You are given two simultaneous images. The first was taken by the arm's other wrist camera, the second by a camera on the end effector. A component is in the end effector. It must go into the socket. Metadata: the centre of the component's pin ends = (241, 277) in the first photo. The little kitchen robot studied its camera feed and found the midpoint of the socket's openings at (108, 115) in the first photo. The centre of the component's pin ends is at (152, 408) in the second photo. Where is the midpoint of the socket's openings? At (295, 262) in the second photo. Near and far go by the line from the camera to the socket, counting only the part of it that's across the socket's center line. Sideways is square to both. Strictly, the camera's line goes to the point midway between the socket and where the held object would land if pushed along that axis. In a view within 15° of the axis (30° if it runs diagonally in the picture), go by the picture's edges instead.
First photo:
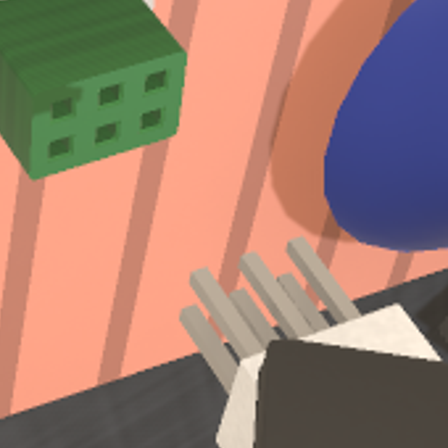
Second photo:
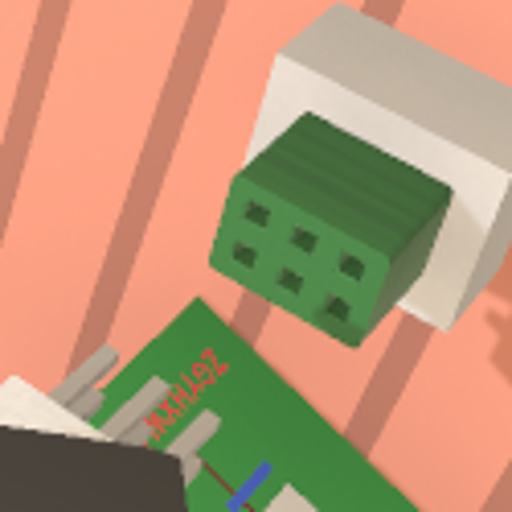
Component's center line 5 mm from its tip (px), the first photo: (269, 317)
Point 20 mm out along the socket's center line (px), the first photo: (211, 251)
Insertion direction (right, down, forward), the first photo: [-0.54, -0.63, 0.55]
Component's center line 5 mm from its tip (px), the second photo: (121, 438)
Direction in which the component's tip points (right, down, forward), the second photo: [0.55, -0.41, 0.72]
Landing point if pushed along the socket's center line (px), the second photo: (290, 268)
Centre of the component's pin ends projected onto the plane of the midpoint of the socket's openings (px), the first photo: (112, 108)
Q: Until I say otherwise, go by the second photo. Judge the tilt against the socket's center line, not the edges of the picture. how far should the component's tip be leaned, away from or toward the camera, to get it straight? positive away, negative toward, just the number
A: -3°
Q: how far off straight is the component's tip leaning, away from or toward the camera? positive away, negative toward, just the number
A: +3°
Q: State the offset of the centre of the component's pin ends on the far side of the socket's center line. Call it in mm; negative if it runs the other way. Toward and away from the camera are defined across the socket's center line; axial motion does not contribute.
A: +1.0
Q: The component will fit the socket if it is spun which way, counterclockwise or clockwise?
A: counterclockwise
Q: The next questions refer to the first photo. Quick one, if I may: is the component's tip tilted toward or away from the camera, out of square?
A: Toward
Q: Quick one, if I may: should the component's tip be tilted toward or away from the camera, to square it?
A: Away
